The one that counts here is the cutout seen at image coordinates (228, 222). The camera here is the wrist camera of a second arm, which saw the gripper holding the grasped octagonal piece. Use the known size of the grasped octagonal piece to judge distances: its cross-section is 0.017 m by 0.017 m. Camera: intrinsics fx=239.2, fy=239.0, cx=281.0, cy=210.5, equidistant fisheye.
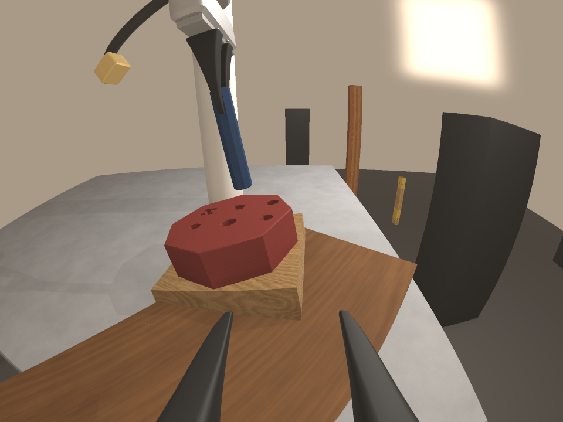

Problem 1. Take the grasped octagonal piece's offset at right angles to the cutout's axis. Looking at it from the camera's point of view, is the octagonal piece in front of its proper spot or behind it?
front
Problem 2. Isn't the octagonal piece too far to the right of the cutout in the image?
Yes
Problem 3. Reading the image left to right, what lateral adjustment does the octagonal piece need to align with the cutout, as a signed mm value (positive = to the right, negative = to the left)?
-24.3 mm
